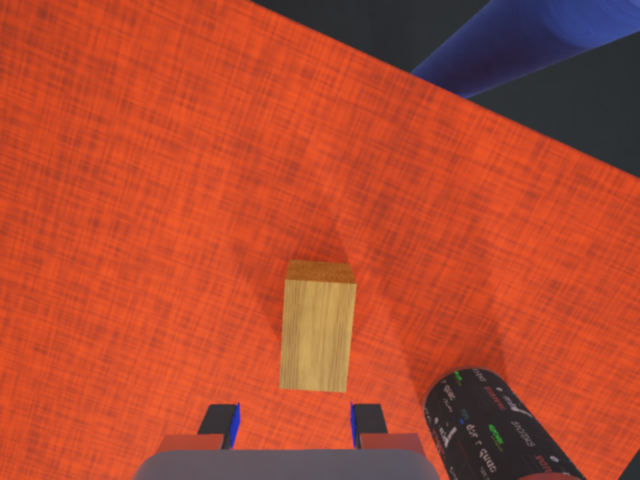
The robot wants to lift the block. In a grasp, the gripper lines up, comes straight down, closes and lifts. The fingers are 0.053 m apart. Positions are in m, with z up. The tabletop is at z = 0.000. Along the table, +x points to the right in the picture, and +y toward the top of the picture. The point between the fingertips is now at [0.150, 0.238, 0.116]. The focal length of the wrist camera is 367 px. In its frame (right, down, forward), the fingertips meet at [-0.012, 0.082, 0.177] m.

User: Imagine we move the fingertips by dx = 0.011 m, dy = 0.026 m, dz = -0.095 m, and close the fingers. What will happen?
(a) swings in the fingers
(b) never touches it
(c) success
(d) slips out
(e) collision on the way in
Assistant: c

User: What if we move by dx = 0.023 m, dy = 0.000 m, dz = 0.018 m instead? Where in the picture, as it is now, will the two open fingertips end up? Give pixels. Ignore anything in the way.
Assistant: [284, 439] and [406, 438]
